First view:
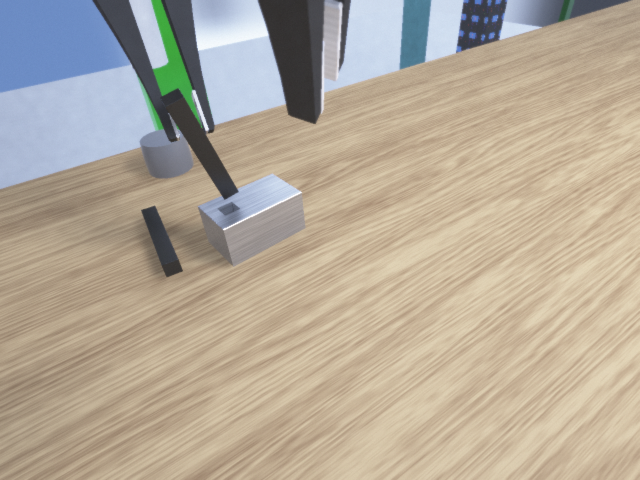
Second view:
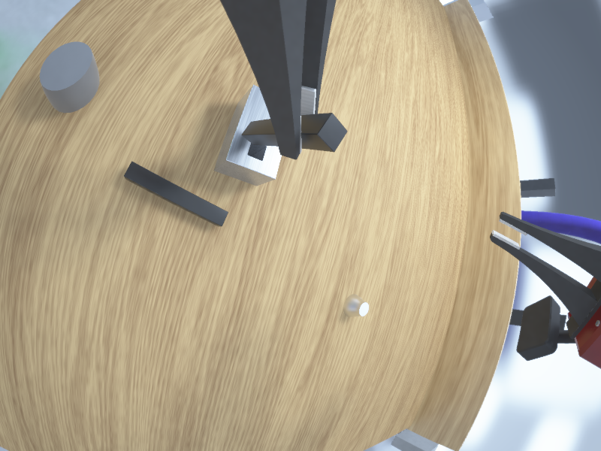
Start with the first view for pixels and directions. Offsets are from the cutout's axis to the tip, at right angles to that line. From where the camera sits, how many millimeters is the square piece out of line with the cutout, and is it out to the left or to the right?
3 mm, to the right

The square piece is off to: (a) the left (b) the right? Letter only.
b

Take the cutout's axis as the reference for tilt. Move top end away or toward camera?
away

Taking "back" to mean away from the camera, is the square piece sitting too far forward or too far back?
too far back

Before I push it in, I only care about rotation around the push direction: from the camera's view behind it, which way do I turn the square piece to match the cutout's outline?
Counterclockwise

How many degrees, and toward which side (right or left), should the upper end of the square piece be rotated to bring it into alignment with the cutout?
13.3° to the right

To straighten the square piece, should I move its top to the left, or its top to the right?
Top to the right

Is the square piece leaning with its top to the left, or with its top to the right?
Top to the left
